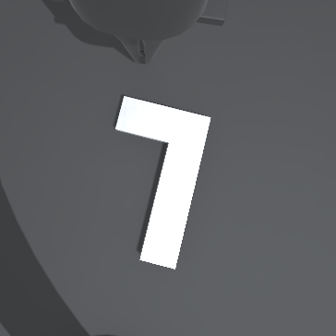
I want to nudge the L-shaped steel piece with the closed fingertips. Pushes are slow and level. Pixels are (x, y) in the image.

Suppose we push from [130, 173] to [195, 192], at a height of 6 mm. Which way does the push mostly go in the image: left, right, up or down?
right

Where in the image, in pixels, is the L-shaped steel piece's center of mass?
[167, 168]

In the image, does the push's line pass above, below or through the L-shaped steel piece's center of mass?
Below it

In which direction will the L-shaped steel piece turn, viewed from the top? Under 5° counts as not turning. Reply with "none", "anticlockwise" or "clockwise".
anticlockwise
